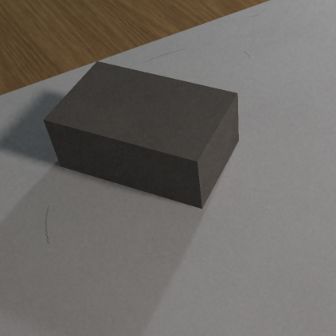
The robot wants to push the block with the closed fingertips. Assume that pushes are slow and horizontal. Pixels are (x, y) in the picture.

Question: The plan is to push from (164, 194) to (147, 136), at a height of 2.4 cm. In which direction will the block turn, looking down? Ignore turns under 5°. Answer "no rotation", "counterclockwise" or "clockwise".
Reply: counterclockwise
